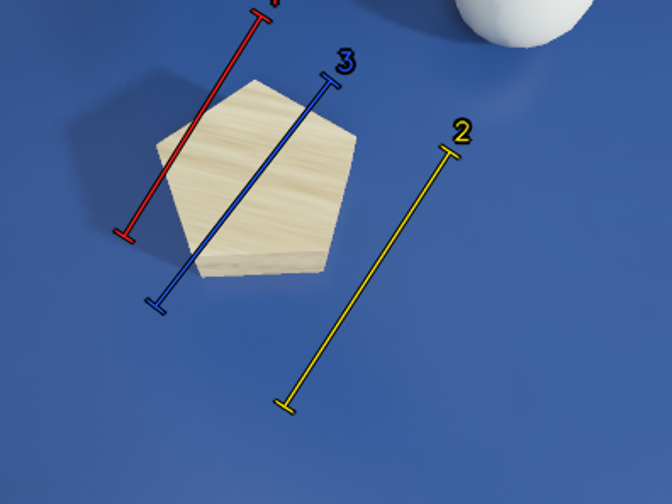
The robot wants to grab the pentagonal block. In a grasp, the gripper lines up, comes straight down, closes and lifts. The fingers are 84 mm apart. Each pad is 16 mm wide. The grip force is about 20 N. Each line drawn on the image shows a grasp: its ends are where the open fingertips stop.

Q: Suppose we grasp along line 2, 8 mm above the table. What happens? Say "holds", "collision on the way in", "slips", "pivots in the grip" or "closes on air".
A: closes on air
